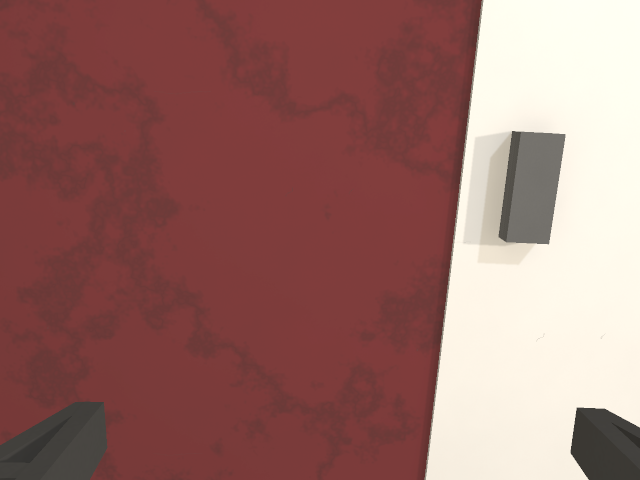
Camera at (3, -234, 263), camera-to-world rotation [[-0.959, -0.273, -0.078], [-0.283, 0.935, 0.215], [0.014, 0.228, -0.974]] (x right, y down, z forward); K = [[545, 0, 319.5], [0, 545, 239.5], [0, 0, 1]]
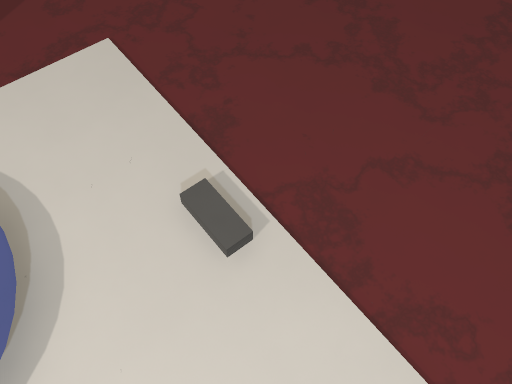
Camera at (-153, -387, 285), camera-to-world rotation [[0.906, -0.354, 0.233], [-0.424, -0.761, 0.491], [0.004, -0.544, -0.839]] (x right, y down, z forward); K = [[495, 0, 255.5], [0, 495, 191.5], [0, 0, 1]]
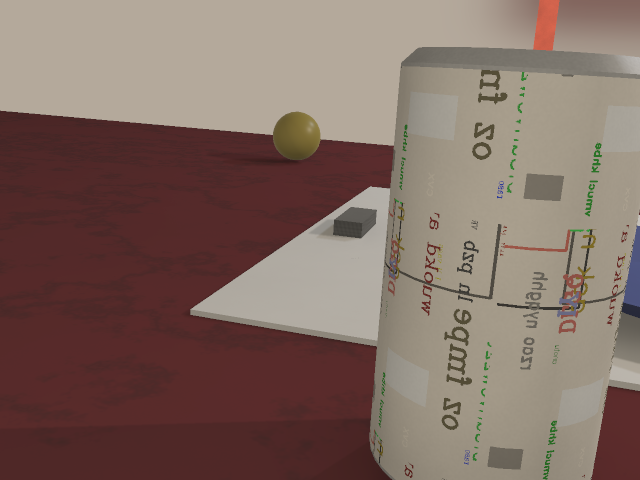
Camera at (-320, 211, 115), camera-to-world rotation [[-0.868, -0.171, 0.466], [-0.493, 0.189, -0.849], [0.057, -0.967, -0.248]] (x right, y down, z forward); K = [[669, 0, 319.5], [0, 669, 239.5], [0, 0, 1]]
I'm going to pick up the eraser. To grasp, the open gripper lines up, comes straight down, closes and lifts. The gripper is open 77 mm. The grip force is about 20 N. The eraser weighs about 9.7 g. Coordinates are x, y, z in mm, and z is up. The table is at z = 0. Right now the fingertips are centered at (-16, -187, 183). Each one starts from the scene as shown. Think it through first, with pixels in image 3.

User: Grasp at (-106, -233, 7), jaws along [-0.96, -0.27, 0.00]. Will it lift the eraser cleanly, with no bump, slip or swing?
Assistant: Open fingertips: (307, 213) and (407, 224)
Their height above the table: 7 mm
Way in: clear.
The fingers overlap it by 4 mm from their tips.
Width at the pads: 20 mm
Once gripped, the pads press on it head-on.
Weight: about 9.7 g
Center of mass: (355, 221), 3 mm horizontally from the middle of where it's gripped
The pads can hold that.
Answer: Yes.

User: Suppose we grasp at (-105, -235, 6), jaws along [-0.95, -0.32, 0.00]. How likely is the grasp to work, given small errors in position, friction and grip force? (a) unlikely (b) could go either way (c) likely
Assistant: Open fingertips: (307, 214) and (407, 224)
Their height above the table: 6 mm
Way in: clear.
The fingers overlap it by 5 mm from their tips.
Width at the pads: 21 mm
Once gripped, the pads press on it head-on.
Weight: about 9.7 g
Center of mass: (355, 221), 6 mm horizontally from the middle of where it's gripped
The pads can hold that.
Answer: c

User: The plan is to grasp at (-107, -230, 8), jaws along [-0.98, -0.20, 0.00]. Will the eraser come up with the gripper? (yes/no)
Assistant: Open fingertips: (306, 213) and (406, 225)
Their height above the table: 8 mm
Way in: clear.
The fingers overlap it by 4 mm from their tips.
Width at the pads: 20 mm
Once gripped, the pads press on it head-on.
Weight: about 9.7 g
Center of mass: (355, 221), 0 mm horizontally from the middle of where it's gripped
The pads can hold that.
Answer: yes

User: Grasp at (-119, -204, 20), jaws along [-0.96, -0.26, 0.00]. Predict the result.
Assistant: Open fingertips: (302, 205) and (410, 216)
Their height above the table: 20 mm
Way in: clear.
Between the pads: nothing. They close 9 mm short of it.
Answer: The fingers miss it, and close on air.
